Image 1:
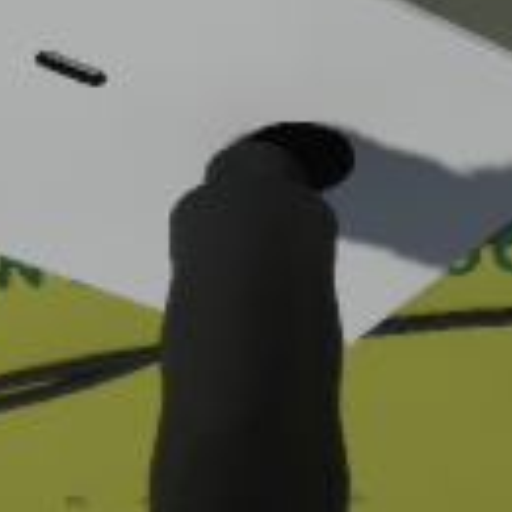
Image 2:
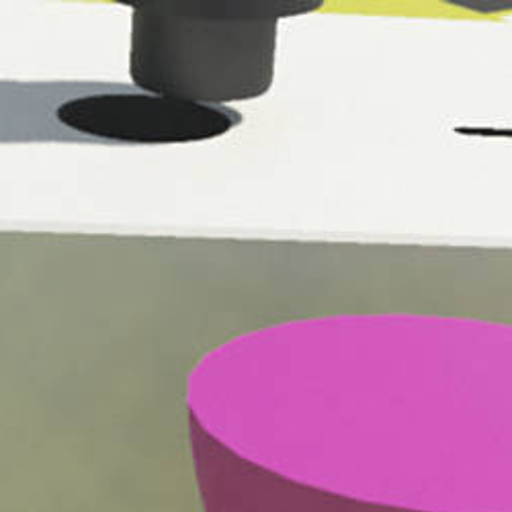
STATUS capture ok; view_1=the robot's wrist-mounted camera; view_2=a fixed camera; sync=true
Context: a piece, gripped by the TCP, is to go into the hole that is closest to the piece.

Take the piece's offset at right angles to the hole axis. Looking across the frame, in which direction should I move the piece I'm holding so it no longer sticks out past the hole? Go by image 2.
To the left.
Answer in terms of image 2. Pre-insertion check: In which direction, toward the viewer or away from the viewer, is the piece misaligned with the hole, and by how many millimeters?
Away from the viewer, 2.4 mm
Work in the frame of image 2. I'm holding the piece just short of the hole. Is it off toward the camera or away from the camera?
It's off away from the camera.
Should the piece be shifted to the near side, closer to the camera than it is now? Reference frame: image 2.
Yes
